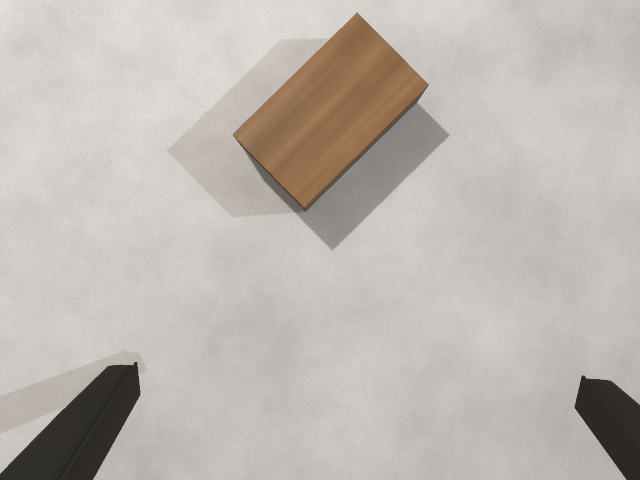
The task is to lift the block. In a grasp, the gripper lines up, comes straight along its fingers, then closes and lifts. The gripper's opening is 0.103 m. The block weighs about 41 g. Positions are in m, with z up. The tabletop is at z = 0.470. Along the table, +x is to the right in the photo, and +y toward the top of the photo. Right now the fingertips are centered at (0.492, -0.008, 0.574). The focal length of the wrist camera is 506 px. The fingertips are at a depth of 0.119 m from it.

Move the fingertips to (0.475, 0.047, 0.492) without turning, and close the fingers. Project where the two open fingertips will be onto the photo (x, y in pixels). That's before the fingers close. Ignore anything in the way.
(171, 187) and (428, 194)

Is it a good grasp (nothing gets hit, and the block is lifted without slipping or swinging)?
No
